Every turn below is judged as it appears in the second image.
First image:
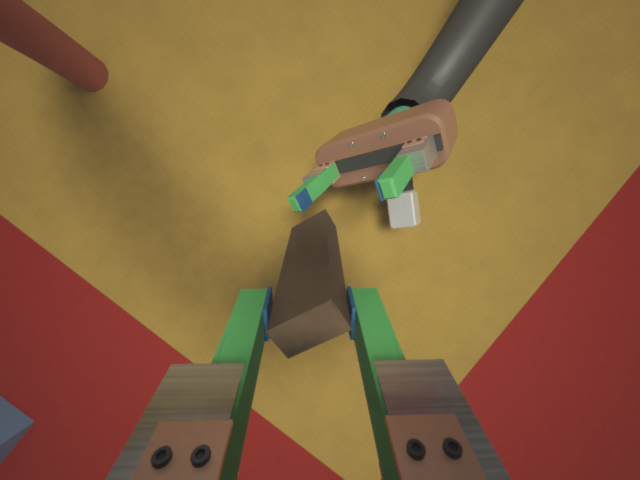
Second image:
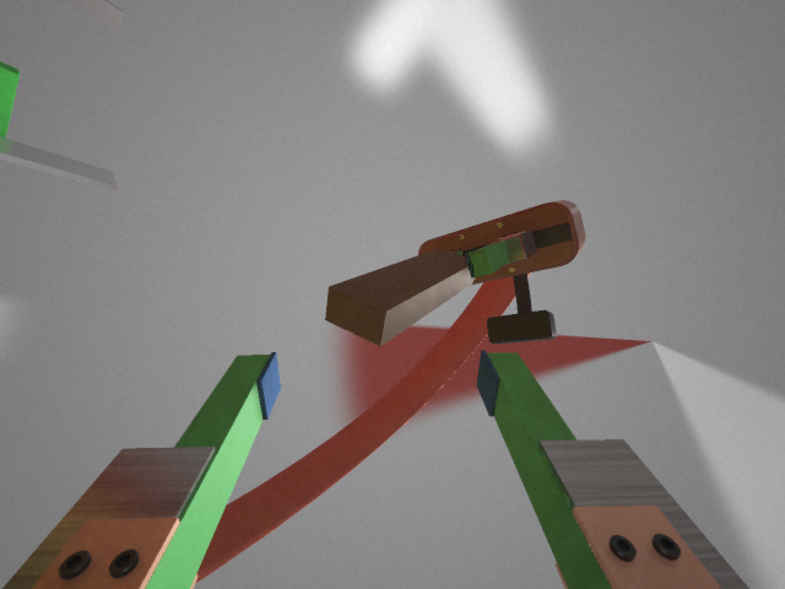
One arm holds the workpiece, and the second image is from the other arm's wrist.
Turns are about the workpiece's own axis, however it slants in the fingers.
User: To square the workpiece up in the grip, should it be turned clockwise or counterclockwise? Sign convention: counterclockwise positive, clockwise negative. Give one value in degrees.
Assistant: 31
